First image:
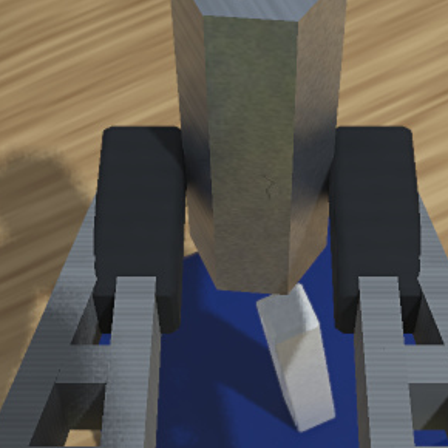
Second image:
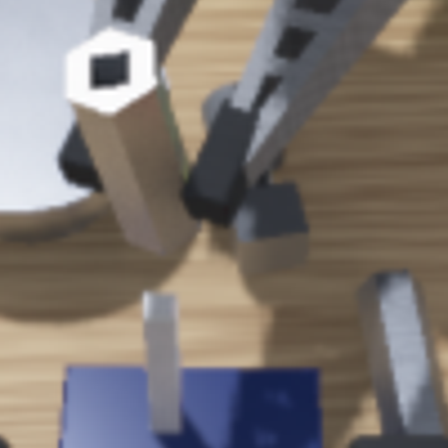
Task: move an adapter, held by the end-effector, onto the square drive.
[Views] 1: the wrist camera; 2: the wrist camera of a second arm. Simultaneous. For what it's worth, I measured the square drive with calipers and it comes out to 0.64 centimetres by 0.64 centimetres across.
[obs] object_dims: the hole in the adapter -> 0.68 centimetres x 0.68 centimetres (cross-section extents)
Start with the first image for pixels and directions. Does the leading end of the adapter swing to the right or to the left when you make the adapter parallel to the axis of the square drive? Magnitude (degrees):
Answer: 8 degrees right

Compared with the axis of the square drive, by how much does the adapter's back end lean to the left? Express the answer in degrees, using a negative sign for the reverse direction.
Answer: -8

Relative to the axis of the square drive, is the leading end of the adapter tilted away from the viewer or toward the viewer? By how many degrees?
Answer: 7 degrees toward

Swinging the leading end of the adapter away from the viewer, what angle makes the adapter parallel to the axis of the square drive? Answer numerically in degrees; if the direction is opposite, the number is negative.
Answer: 7

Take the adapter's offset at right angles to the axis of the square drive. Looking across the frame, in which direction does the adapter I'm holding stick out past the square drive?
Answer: To the left.

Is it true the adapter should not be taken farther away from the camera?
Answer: No
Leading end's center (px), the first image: x=257, y=242
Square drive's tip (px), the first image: x=286, y=311
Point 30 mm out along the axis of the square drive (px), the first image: x=262, y=210
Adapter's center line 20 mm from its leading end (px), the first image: x=257, y=128
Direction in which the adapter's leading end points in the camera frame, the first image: [0.00, 0.63, 0.78]
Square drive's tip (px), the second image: x=160, y=304
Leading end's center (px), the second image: x=164, y=219
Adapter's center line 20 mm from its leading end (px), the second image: x=140, y=154
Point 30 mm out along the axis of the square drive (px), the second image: x=154, y=204
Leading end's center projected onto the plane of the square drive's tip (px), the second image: x=168, y=301
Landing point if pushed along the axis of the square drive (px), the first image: x=278, y=321

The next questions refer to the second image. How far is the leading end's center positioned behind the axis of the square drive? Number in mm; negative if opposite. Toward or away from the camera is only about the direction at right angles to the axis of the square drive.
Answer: 0.7

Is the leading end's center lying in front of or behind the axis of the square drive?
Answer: Behind
